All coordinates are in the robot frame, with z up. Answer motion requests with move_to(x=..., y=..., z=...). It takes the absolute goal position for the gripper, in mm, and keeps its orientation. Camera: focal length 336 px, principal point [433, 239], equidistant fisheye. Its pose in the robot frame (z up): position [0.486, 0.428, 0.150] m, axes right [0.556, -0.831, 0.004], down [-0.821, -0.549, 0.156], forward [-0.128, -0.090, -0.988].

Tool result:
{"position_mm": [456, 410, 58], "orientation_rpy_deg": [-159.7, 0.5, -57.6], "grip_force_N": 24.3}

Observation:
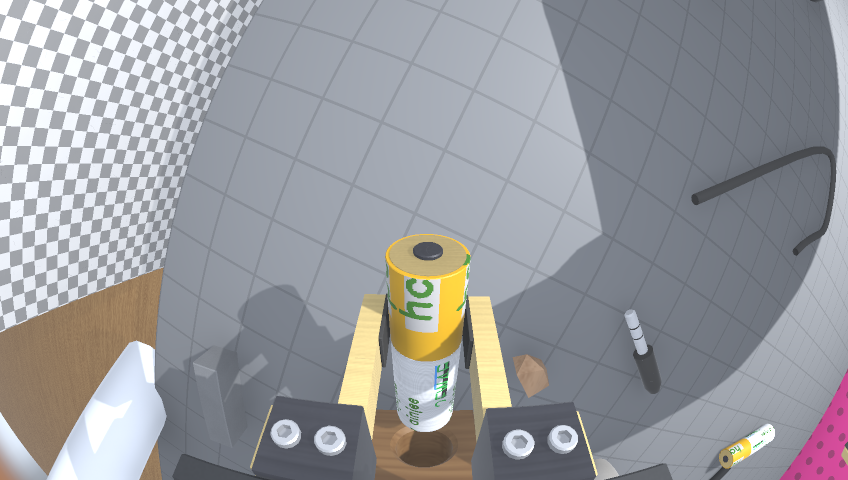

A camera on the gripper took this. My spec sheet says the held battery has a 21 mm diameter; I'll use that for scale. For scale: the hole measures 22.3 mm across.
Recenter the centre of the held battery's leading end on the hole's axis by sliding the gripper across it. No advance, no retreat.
move_to(x=456, y=410, z=64)
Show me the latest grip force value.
24.3 N
